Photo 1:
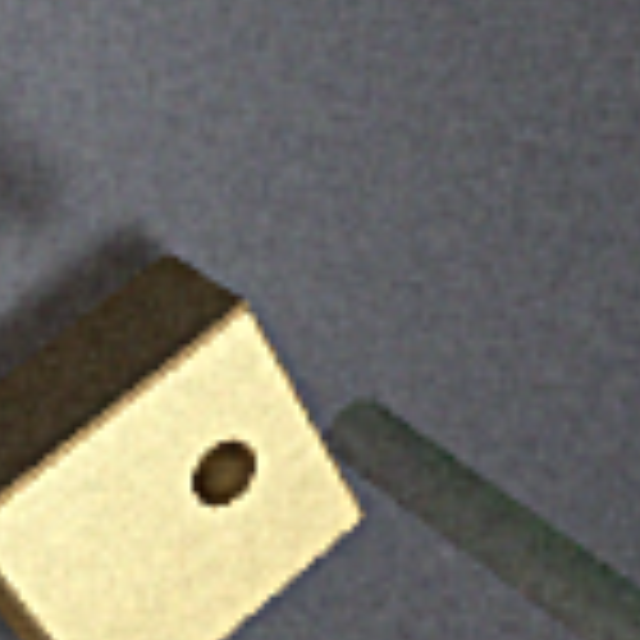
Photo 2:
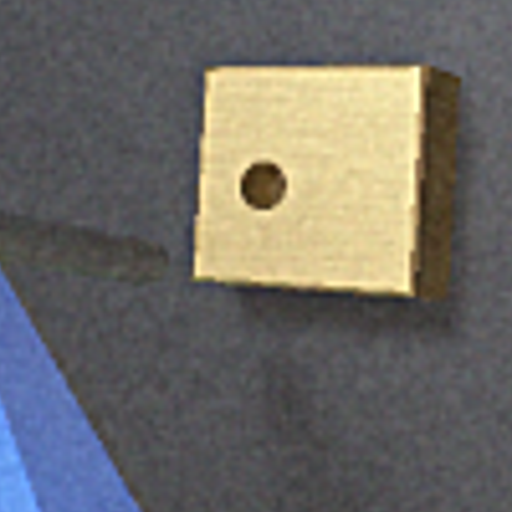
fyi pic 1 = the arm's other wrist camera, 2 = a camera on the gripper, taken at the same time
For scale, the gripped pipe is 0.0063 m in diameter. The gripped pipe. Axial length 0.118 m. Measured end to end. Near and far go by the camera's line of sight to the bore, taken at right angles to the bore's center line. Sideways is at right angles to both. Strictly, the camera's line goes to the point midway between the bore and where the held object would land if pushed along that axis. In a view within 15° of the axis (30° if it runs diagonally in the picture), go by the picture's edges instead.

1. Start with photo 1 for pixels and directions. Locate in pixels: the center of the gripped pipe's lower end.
(356, 429)
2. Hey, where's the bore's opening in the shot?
(224, 473)
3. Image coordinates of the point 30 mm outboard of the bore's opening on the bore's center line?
(412, 607)
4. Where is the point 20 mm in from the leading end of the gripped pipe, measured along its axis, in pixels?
(495, 529)
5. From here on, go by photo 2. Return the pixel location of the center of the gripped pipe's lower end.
(148, 262)
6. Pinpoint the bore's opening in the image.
(263, 185)
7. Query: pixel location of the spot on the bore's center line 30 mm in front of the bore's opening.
(165, 165)
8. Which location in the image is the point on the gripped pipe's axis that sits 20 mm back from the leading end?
(77, 250)
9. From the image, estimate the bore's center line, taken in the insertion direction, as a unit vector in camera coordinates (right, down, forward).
[0.61, 0.11, 0.78]
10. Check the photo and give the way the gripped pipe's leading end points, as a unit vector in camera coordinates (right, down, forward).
[0.59, 0.13, 0.79]
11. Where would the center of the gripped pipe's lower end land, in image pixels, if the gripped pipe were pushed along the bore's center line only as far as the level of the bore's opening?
(216, 269)
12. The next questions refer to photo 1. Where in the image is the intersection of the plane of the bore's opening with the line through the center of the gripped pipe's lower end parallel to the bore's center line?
(224, 342)
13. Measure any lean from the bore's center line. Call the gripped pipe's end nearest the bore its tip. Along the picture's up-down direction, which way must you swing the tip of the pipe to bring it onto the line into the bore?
Downward
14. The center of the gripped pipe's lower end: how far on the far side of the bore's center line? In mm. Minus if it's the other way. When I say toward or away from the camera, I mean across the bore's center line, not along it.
-10.0
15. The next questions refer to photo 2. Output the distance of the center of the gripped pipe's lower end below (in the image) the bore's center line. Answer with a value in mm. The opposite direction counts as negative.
13.4
